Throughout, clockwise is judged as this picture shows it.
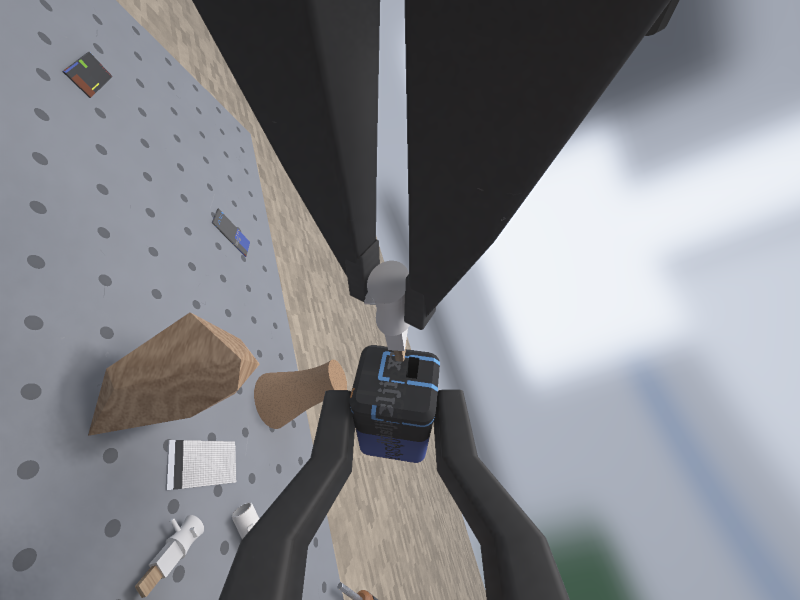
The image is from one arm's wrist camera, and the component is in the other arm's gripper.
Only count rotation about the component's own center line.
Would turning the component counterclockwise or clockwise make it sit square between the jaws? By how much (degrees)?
clockwise, 23 degrees
